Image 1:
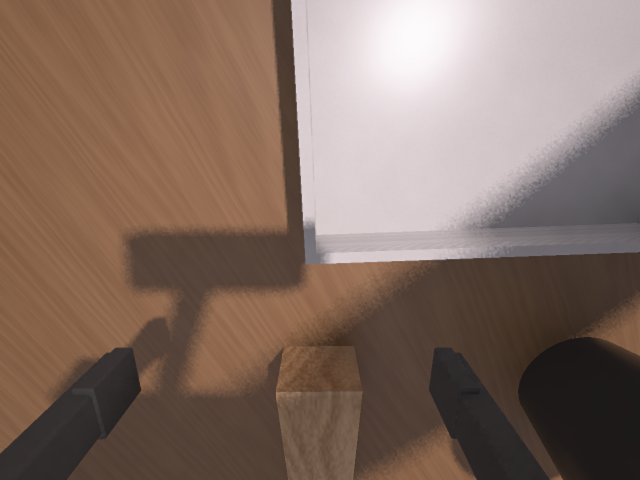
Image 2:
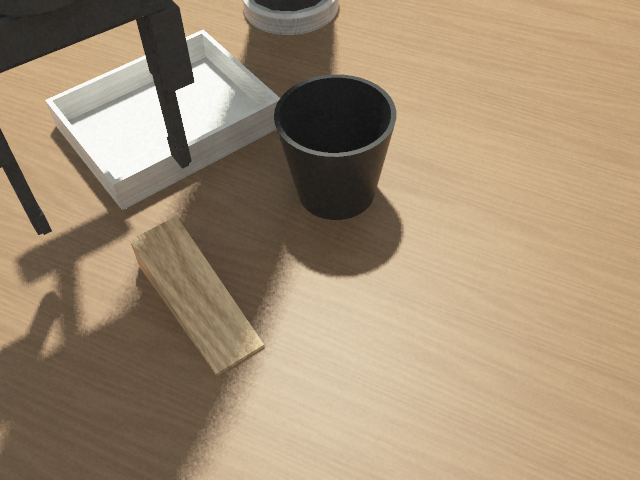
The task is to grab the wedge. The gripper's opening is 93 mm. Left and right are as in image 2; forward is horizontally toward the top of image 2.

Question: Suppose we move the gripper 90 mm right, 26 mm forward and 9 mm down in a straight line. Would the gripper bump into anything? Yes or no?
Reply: Yes
